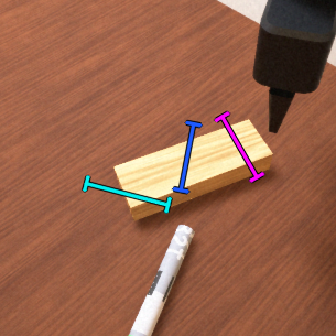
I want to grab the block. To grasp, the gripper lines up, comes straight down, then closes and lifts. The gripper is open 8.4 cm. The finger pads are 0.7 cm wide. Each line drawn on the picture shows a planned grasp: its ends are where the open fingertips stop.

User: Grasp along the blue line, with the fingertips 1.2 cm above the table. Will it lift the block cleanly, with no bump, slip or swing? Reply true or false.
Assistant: false
